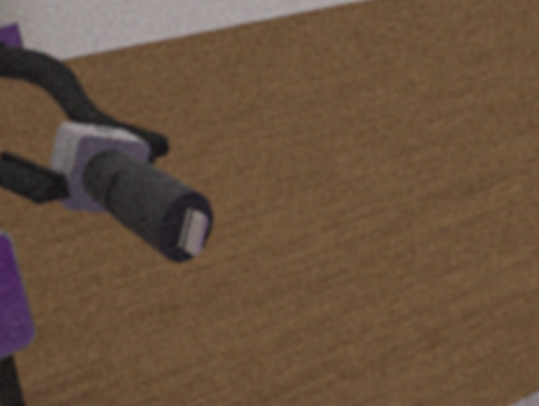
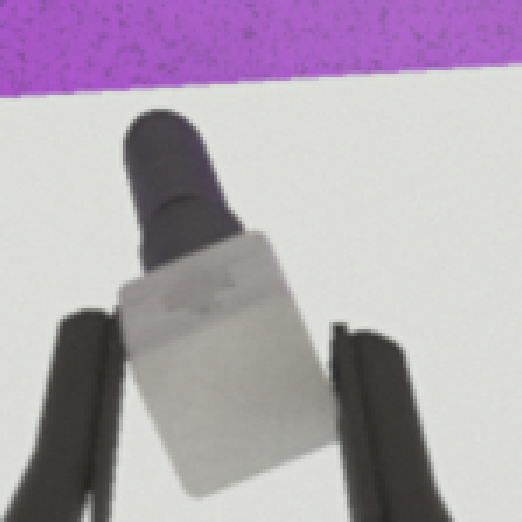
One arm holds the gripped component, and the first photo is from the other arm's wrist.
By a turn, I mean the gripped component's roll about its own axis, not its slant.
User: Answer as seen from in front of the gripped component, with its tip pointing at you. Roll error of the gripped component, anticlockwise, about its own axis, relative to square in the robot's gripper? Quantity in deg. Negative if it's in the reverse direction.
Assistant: -24
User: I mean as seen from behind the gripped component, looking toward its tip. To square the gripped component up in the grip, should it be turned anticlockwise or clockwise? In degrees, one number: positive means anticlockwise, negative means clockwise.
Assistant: -24
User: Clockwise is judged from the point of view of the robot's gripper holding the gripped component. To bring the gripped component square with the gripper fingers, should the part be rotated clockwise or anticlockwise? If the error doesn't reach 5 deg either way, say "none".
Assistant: Clockwise
